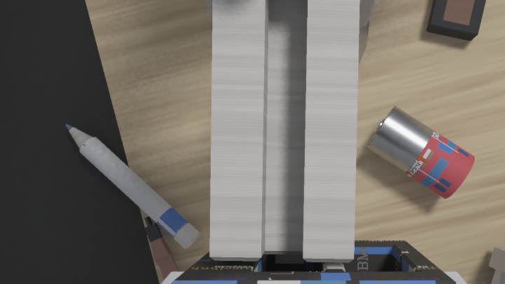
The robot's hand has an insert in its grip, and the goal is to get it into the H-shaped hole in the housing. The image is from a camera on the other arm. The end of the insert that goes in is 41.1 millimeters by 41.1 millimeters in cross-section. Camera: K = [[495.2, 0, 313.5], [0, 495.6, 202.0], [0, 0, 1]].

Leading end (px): [284, 252]
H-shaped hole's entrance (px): [332, 255]
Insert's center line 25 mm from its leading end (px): [285, 175]
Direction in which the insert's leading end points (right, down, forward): [-0.02, 1.00, 0.04]
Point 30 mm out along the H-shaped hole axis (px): [332, 164]
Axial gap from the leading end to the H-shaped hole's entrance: 1 mm
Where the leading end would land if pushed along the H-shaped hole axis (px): [284, 256]

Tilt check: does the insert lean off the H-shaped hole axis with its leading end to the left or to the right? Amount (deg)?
1° left

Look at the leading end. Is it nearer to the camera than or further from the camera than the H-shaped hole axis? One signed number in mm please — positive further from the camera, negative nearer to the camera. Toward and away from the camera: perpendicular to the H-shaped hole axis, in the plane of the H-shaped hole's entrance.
0

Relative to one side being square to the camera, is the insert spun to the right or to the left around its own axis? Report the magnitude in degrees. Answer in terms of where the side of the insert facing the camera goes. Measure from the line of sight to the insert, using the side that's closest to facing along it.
2° left

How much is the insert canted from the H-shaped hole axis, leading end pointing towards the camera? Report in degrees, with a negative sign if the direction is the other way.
2

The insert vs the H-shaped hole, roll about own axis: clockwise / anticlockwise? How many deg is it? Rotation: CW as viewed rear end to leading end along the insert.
2° anticlockwise
